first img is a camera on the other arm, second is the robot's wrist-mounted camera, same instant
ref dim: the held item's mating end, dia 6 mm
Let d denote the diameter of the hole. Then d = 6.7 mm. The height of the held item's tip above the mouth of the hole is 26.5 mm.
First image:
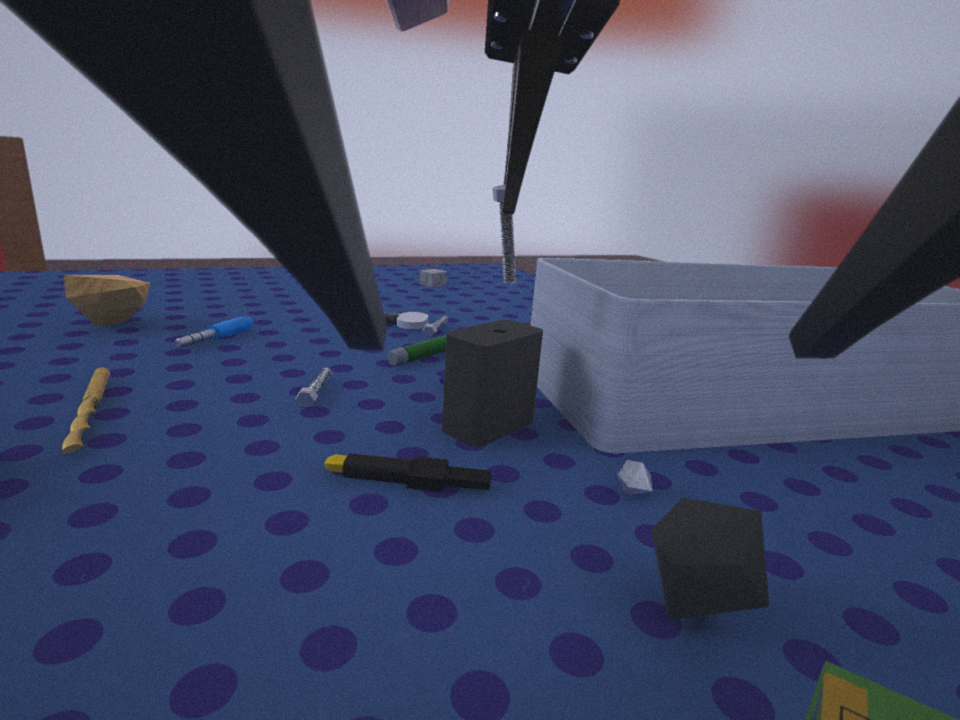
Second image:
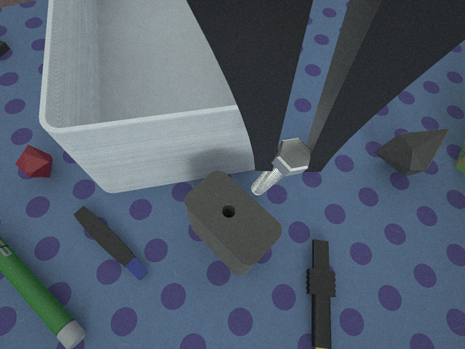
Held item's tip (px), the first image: [509, 282]
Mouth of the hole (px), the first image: [499, 330]
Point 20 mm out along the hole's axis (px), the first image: [503, 290]
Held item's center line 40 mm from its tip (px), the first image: [505, 192]
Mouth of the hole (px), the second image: [228, 210]
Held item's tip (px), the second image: [257, 188]
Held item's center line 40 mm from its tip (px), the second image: [291, 156]
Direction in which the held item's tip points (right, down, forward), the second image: [-0.16, 0.28, 0.95]
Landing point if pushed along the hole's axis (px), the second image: [250, 208]
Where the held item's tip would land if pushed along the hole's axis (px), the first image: [505, 337]
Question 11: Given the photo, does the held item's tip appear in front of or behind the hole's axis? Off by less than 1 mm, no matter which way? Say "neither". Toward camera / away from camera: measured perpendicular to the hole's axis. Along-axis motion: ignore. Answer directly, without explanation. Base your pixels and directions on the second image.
Behind
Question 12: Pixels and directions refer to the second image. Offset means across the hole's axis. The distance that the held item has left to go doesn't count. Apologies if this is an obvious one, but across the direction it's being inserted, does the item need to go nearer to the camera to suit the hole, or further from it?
nearer
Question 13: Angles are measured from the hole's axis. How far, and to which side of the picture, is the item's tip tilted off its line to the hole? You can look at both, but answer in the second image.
8° to the left
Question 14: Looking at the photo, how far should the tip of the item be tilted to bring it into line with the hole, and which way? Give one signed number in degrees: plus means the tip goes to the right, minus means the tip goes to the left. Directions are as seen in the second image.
8°
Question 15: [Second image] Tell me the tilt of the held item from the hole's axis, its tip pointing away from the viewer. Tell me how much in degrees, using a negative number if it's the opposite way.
7
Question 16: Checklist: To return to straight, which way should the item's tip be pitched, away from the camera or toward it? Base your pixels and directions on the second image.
The tip should be pitched 7° toward the camera.
